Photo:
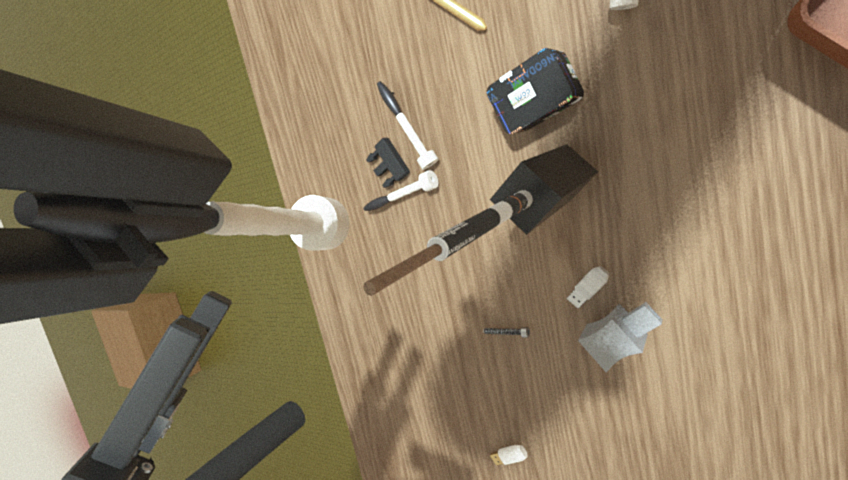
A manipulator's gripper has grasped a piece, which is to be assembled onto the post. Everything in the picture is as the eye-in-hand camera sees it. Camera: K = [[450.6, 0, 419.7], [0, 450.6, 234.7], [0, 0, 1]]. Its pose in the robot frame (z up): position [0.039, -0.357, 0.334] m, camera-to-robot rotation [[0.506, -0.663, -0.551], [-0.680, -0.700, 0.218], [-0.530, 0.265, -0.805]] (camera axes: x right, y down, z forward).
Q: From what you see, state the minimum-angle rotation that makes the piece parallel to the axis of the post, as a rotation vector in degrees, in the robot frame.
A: [-2, -23, 0]
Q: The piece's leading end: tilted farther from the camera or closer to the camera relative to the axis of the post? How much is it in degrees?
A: farther, 22°
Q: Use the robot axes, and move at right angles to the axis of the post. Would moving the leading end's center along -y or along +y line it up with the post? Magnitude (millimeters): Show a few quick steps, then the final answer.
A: Move down in the image ≈ 25.6 mm, along [-0.40, -0.91, 0.00]
Move farther from the camera ≈ -1.6 mm, along [-0.91, 0.40, 0.00]
y: 25.6 × -0.91 + -1.6 × 0.4 = -23.9 mm
Final answer: -y, 23.9 mm
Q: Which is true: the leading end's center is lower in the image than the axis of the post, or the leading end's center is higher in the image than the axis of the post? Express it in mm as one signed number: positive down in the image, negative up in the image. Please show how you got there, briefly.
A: Leading end at [326, 223], post at [369, 288]
Gap along the axis ≈ 3.8 mm
Pushed straight on, it lands at [334, 220]
Its miss has a component of 76.2 px up in the image
Scale that way ≈ 2.98 px/mm
Offset = 76.2 / 2.98 = 25.6 mm
Final answer: -25.6
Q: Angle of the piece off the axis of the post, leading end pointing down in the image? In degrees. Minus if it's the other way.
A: 8
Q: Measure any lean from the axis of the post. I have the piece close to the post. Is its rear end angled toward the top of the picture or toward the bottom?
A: Top
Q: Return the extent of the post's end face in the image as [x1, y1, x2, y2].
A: [363, 281, 375, 295]
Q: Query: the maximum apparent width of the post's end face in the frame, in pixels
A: 15 px
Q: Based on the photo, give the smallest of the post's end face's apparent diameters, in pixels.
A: 11 px
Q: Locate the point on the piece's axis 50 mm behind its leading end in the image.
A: [220, 218]
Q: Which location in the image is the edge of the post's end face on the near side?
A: [374, 286]
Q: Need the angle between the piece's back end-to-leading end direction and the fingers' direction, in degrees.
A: 0°
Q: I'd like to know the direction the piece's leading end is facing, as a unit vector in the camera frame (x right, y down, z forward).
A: [0.27, 0.00, 0.96]
